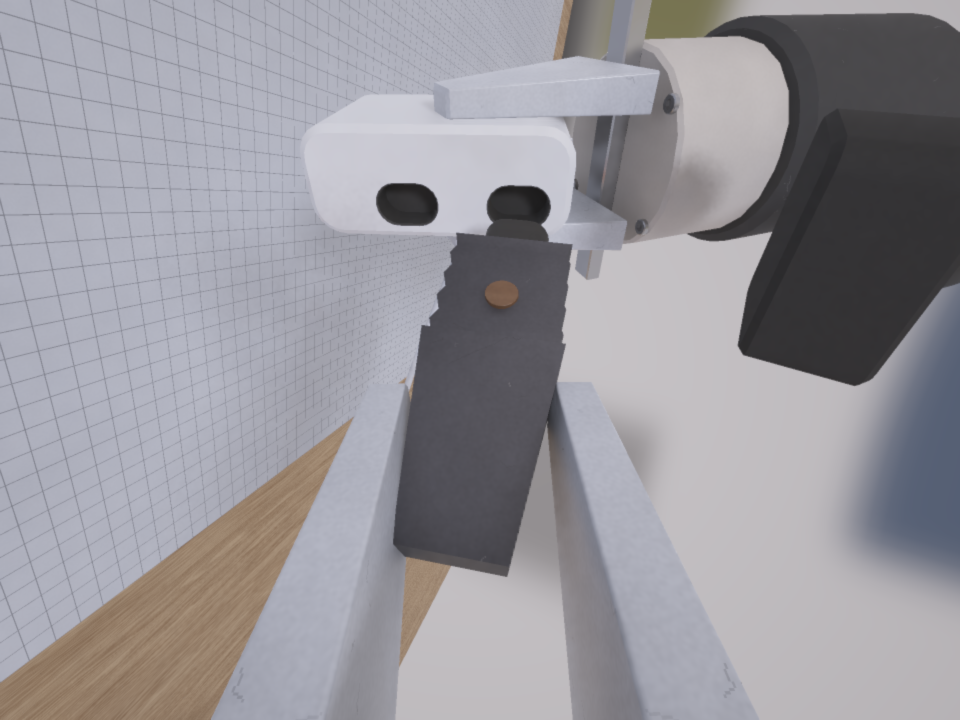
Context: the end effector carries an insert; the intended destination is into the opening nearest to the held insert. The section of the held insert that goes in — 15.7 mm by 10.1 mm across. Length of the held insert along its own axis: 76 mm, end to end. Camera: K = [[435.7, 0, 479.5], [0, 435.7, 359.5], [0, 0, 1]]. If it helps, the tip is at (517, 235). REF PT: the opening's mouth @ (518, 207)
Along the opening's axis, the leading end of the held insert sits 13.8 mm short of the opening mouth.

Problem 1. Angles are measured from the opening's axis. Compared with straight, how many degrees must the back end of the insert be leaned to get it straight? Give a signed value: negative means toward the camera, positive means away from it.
-17°
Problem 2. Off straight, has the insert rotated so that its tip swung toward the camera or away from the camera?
Toward the camera
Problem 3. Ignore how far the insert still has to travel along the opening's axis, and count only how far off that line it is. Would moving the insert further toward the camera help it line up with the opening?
Yes
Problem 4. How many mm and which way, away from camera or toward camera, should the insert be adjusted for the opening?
1.9 mm toward the camera.
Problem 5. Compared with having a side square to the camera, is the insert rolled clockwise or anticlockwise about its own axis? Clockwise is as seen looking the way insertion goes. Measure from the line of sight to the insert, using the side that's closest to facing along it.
Anticlockwise
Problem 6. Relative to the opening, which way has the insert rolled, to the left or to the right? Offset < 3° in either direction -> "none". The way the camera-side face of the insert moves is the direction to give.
none
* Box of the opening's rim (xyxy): [488, 187, 548, 227]
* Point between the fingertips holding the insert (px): (480, 403)
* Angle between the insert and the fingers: 15°
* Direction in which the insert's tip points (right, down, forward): [0.18, -0.83, 0.53]
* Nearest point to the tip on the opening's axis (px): (518, 227)
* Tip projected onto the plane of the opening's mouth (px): (518, 214)
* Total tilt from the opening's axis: 19°
